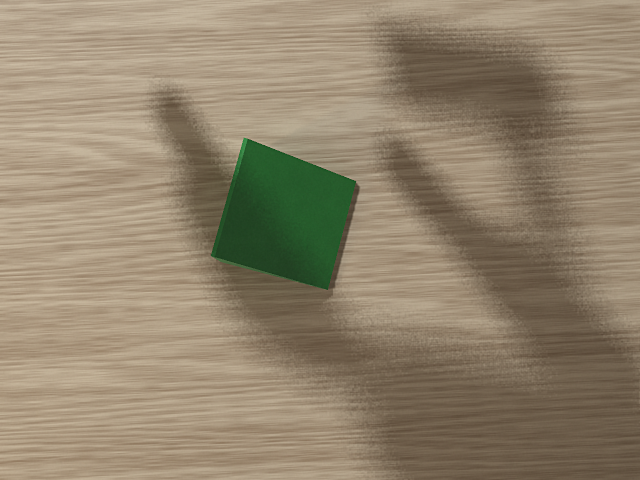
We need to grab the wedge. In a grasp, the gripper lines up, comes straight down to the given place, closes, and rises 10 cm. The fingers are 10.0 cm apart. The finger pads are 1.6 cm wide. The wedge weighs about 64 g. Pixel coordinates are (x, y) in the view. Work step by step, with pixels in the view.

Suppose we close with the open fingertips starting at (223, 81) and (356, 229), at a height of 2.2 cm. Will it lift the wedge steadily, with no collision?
Way in: clear.
The fingers overlap it by 1.1 cm from their tips.
They meet a corner or a slope.
That's too steep for friction to hold.
Answer: No.
